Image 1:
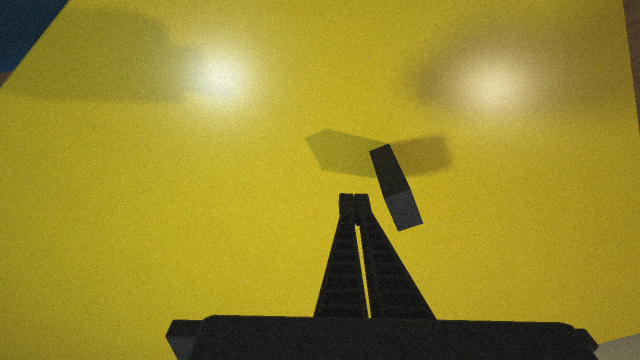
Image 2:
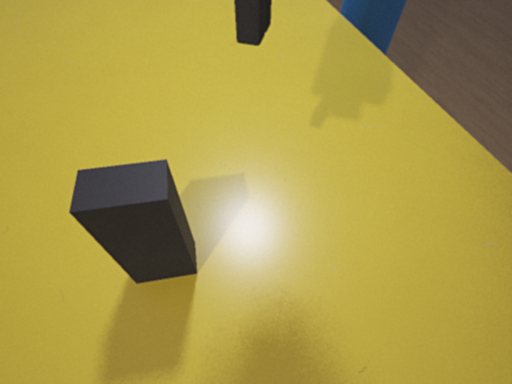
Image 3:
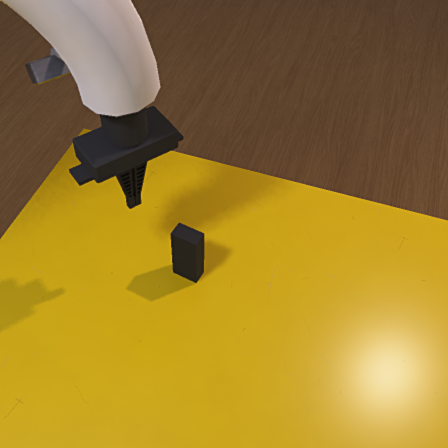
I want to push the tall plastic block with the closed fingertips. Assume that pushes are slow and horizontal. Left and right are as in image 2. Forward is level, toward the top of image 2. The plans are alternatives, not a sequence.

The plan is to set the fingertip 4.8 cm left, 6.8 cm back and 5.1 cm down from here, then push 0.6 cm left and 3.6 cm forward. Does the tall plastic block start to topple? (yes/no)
yes

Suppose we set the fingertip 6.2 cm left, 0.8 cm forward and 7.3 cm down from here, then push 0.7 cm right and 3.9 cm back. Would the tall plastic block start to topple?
Yes
